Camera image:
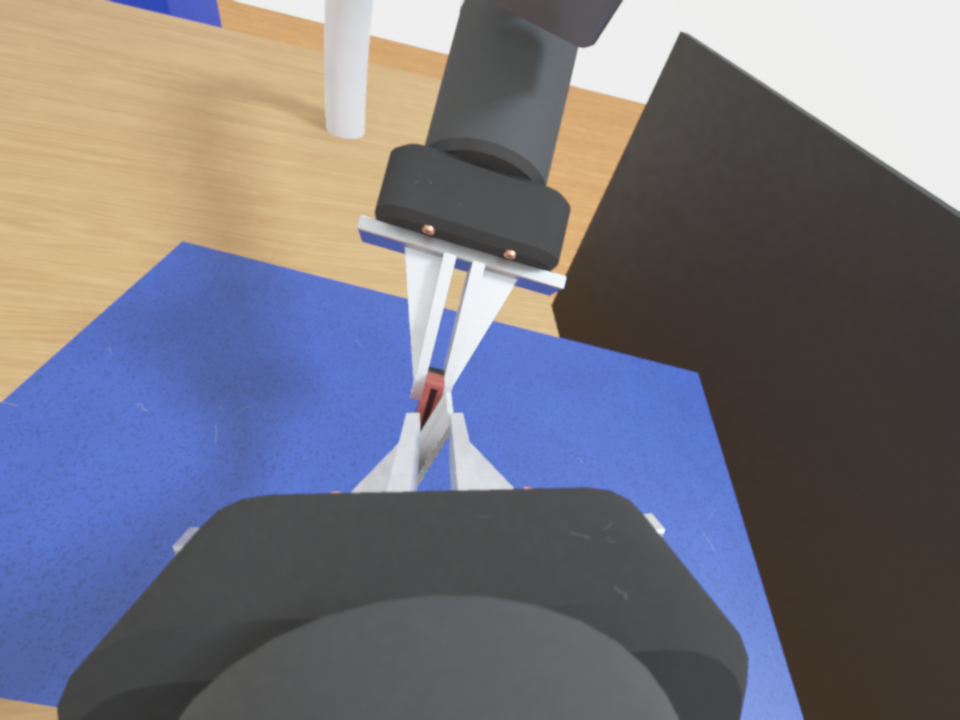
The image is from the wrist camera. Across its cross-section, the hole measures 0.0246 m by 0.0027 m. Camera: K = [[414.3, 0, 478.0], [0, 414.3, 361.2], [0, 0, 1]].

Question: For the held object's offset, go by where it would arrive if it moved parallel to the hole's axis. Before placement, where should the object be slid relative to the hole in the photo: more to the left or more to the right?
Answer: It should be slid more to the left.

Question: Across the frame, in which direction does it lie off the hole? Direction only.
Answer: right

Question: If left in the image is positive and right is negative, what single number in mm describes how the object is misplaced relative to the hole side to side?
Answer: -2.5 mm

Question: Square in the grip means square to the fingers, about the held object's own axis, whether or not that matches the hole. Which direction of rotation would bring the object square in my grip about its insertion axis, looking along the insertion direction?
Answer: Counterclockwise

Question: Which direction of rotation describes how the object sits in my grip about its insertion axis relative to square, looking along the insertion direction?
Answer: Clockwise

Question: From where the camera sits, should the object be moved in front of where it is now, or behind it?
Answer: behind

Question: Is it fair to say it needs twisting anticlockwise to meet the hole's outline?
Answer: Yes

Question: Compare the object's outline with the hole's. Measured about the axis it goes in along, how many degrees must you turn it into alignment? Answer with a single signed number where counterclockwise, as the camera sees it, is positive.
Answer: +16 degrees

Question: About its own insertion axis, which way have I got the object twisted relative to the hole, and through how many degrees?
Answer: Clockwise, through 16 degrees.
